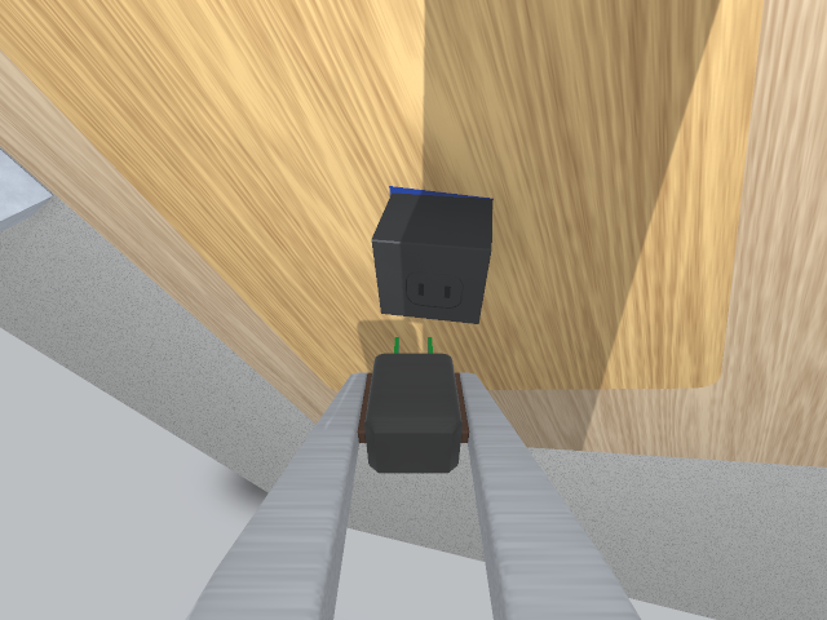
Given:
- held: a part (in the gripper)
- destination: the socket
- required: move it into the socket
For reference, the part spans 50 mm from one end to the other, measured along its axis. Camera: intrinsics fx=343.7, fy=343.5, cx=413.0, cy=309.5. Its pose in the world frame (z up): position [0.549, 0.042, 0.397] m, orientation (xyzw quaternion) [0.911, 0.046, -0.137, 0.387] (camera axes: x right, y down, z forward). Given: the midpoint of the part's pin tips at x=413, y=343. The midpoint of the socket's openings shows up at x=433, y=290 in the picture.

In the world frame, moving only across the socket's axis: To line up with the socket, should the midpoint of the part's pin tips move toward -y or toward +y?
-y
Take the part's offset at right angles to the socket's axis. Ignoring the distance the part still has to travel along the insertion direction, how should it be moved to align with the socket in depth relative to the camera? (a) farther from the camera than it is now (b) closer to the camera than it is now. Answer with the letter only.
a
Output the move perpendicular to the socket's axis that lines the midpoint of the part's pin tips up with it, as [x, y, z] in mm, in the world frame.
[3.5, -5.5, -0.4]
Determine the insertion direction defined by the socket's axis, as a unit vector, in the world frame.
[-0.12, 0.00, -0.99]
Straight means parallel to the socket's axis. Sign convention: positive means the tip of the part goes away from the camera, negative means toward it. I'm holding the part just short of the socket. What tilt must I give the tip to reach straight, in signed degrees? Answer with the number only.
-16
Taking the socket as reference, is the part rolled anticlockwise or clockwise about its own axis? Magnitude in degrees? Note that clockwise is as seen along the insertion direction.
0°
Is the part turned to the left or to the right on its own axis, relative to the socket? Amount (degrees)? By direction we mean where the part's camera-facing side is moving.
0°
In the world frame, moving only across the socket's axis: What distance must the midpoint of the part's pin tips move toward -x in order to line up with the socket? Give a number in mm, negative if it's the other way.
-3
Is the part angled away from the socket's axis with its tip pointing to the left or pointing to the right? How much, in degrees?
8° left
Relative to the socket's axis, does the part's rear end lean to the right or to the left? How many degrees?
8° right
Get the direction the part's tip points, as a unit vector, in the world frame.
[-0.28, -0.26, -0.92]
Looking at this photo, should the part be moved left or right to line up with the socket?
It should be moved right.
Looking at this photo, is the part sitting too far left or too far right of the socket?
It's sitting too far left.
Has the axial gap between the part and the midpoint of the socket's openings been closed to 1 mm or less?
no
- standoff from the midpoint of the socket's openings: 37 mm
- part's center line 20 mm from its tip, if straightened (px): x=404, y=387
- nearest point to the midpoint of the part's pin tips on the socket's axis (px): x=422, y=352
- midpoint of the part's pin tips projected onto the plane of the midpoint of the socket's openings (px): x=426, y=281
